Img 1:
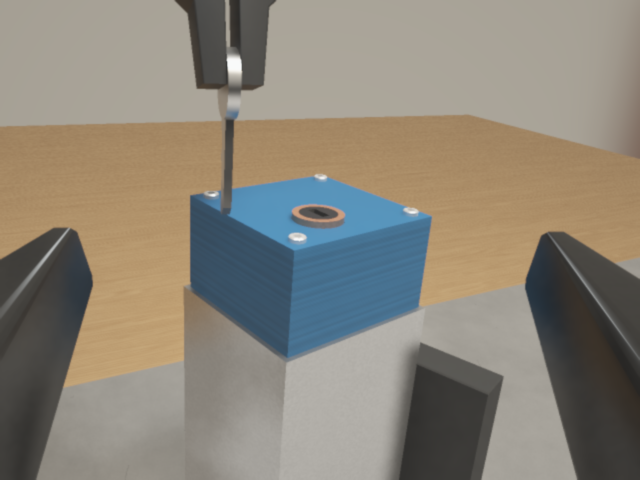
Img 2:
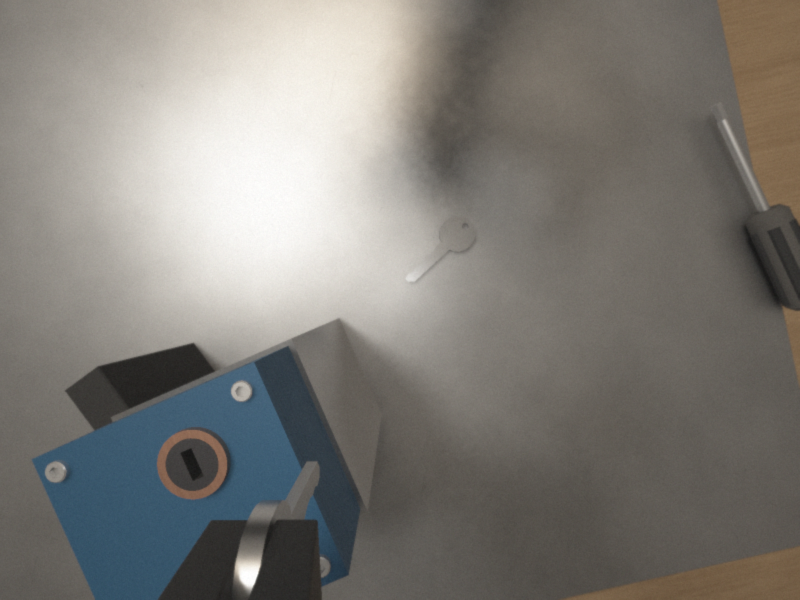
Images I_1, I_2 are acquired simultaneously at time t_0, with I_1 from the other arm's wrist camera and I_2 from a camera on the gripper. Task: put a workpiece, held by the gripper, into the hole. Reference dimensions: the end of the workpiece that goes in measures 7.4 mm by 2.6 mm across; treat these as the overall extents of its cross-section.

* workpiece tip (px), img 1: [225, 213]
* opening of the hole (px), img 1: [318, 212]
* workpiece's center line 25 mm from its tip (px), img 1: [227, 135]
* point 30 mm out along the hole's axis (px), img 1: [325, 122]
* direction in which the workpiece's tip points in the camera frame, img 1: [-0.08, 0.93, 0.35]
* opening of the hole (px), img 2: [192, 464]
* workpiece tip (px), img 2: [314, 471]
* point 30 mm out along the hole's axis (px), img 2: [119, 524]
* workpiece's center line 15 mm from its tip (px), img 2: [301, 499]
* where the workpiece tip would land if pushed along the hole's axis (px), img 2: [314, 471]
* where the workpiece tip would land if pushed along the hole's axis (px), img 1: [225, 213]
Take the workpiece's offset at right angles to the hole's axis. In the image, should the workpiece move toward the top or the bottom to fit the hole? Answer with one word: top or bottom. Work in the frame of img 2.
top
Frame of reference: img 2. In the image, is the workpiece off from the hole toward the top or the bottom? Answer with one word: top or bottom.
bottom
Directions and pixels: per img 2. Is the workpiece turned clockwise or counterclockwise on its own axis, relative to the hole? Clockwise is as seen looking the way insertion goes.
clockwise
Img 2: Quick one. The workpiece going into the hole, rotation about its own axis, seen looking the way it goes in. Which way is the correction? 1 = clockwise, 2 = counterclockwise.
2
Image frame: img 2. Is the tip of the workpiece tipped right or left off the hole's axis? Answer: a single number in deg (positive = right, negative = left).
0.5
